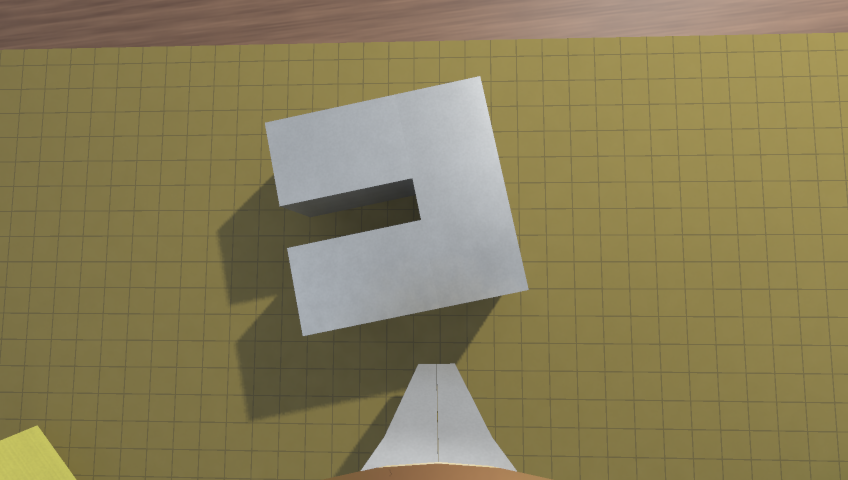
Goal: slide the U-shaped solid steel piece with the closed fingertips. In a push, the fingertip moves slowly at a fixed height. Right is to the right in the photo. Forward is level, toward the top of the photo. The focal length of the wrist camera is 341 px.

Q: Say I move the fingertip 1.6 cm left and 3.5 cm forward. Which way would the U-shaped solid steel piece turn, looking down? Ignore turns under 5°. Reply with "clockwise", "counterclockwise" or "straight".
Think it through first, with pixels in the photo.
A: The push goes from [436, 371] to [393, 275].
In the photo, it goes mostly up.
The center of mass is at [402, 209].
The push's line passes left of the center of mass.
Pushing up, left of the center of mass, turns it clockwise.
Answer: clockwise

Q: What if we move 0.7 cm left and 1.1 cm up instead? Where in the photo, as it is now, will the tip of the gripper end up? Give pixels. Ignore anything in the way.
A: [416, 381]
